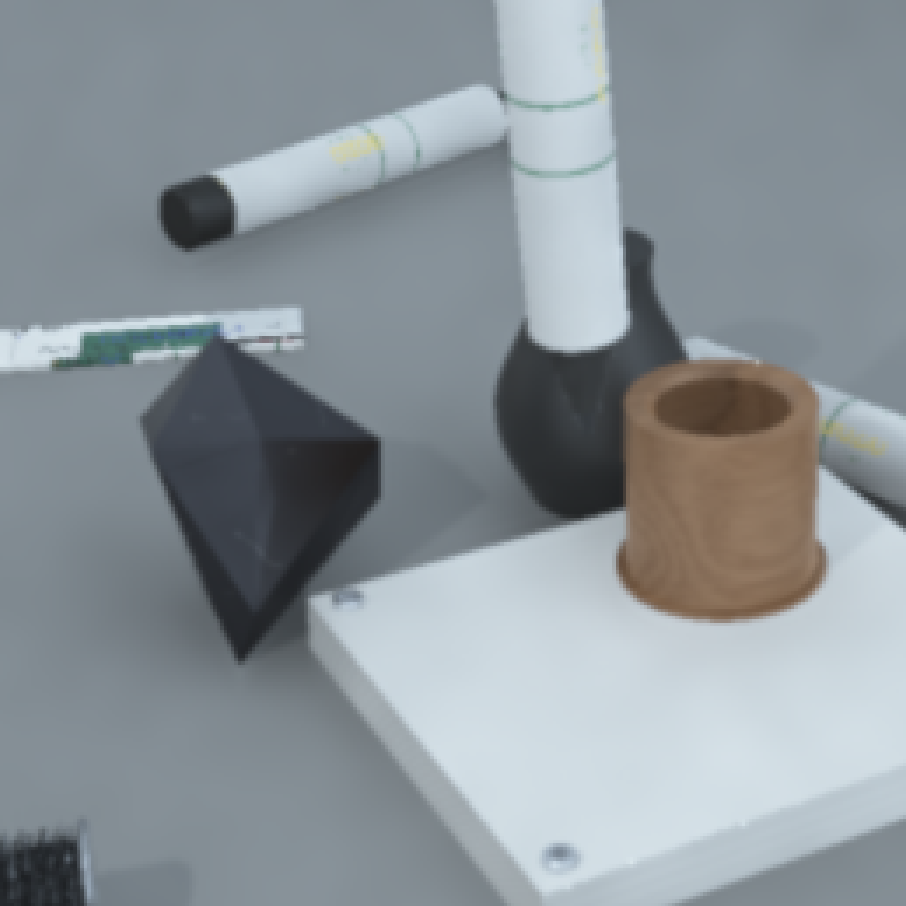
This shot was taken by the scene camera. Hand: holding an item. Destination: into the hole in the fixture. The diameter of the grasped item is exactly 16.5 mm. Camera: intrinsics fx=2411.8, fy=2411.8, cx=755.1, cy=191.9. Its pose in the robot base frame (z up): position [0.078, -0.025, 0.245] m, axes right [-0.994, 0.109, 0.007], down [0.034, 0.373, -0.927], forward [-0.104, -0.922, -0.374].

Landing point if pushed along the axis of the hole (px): (588, 439)
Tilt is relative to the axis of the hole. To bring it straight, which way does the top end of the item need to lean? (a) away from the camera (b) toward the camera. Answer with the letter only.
a
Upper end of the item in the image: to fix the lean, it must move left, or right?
right
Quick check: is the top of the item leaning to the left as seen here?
Yes.
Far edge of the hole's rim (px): (720, 370)
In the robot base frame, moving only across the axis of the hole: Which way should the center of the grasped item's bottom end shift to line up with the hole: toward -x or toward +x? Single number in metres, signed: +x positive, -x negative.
-0.024
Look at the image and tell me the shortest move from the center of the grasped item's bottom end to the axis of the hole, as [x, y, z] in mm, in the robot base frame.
[-24.1, -12.1, 0.0]
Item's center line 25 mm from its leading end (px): (576, 303)
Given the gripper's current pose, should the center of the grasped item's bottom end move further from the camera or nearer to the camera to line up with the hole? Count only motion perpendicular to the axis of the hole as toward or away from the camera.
Further
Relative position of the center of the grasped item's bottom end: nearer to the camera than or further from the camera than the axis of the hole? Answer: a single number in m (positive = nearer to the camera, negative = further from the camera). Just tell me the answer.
+0.014
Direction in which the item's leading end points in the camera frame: [0.05, 0.90, 0.44]
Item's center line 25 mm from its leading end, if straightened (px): (585, 298)
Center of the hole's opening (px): (722, 400)
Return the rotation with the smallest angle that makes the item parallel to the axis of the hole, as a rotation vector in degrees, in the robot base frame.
[4, -4, 0]
